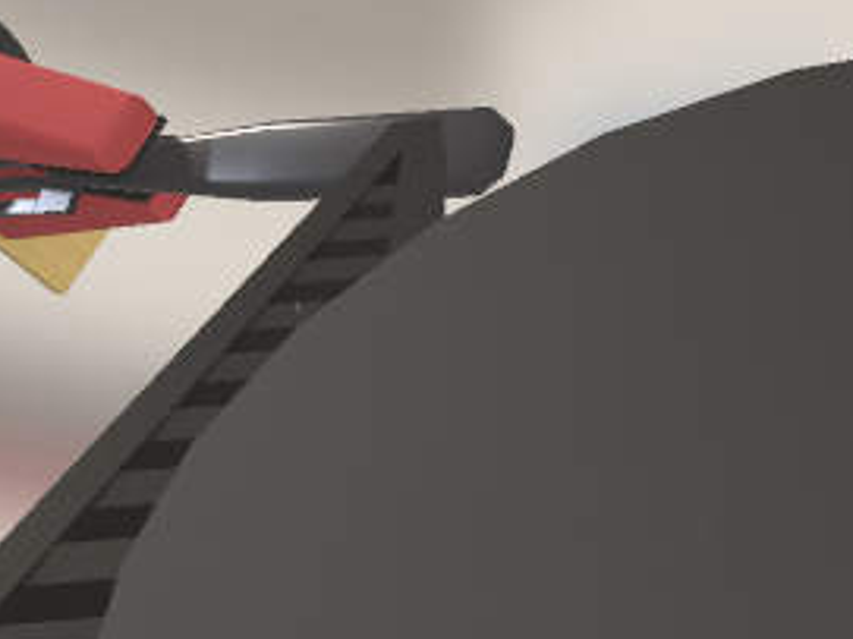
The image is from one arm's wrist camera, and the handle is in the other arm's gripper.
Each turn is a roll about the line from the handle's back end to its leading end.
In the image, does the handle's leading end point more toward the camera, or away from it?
toward
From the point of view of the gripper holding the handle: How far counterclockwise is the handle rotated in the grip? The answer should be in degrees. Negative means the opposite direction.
-12
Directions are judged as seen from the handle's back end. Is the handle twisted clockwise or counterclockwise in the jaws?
clockwise
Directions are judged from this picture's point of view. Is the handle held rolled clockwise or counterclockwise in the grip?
counterclockwise
